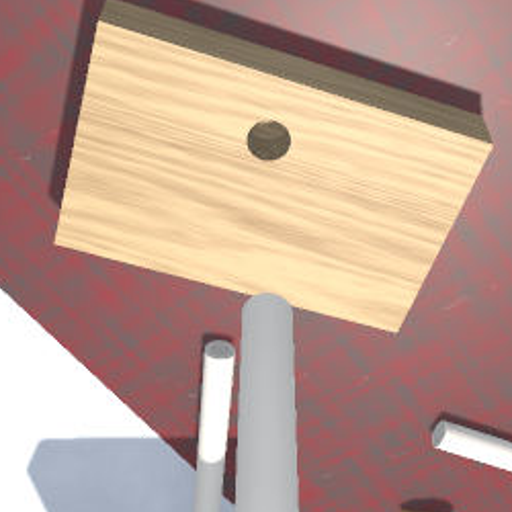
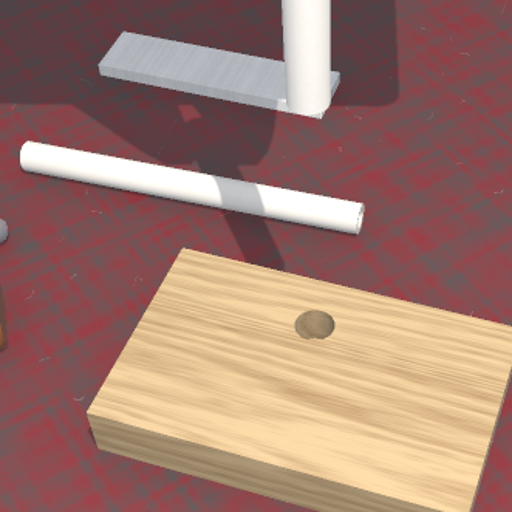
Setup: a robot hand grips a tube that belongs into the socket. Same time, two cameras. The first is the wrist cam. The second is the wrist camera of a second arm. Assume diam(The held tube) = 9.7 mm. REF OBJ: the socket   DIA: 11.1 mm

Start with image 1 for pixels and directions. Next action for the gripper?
It's lined up and straight, so guide it straight in.
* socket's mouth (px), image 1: [268, 140]
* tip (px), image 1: [267, 313]
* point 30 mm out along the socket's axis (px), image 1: [268, 201]
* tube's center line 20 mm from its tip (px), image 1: [266, 381]
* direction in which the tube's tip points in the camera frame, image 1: [-0.01, -0.65, 0.76]
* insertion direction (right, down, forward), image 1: [-0.01, -0.65, 0.76]
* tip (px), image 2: [308, 100]
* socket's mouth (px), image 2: [314, 325]
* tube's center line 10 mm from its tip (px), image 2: [307, 60]
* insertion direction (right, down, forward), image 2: [0.00, 0.59, 0.81]
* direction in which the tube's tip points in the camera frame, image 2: [0.01, 0.59, 0.81]
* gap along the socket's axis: 72.8 mm
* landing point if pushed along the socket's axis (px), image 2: [313, 324]
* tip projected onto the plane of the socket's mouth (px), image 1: [267, 139]
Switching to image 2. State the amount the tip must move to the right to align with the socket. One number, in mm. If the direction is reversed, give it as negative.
0.3
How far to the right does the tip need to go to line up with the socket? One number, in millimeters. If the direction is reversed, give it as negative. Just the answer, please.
0.3
